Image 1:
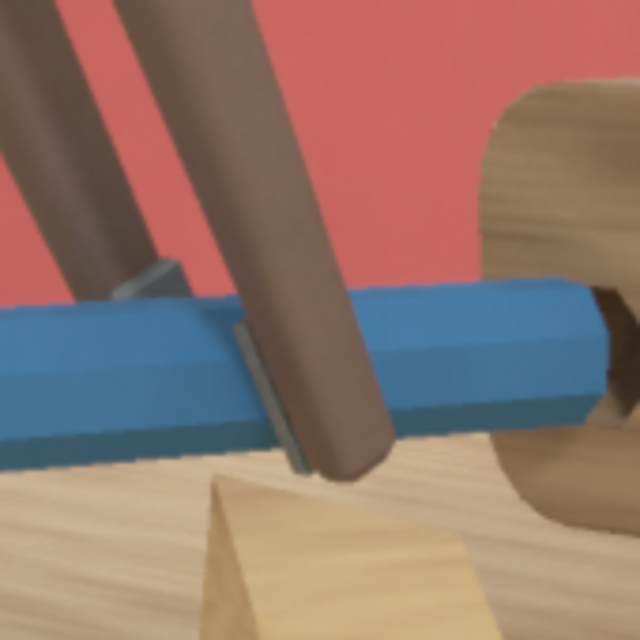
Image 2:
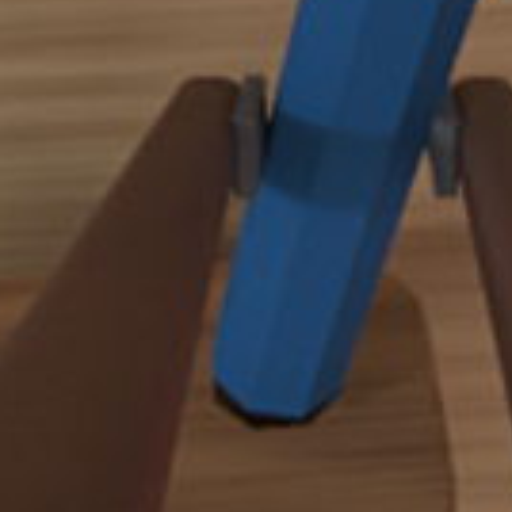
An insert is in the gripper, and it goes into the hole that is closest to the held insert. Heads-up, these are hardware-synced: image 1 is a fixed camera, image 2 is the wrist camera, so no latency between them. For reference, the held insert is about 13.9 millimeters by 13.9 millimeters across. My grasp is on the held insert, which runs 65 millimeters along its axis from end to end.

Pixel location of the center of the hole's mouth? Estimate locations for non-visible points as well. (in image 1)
(597, 356)
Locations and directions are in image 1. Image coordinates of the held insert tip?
(570, 350)
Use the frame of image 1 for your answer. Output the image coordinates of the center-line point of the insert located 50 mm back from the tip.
(83, 384)
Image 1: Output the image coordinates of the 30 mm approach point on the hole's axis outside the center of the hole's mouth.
(360, 389)
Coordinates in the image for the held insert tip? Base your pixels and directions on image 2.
(276, 361)
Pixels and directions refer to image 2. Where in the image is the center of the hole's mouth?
(276, 374)
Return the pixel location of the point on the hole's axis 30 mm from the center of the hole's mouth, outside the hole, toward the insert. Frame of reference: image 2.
(265, 182)
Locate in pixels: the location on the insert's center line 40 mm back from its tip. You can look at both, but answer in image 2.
(358, 91)
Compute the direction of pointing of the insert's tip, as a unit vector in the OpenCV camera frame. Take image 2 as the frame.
[-0.21, 0.71, 0.67]
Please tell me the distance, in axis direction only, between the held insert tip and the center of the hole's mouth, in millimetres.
3.5 mm
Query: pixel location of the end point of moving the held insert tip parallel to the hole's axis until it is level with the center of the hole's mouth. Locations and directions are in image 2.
(277, 381)
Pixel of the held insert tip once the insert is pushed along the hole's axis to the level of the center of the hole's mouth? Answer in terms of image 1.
(596, 347)
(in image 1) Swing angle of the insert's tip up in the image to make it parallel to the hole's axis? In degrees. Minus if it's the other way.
3
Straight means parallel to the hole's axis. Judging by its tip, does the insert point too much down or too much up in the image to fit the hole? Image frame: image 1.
down
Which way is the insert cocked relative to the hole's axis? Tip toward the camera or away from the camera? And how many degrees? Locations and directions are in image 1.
toward, 12 deg
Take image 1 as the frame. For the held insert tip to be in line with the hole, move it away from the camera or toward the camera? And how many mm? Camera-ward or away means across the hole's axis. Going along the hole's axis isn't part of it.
away, 0.1 mm
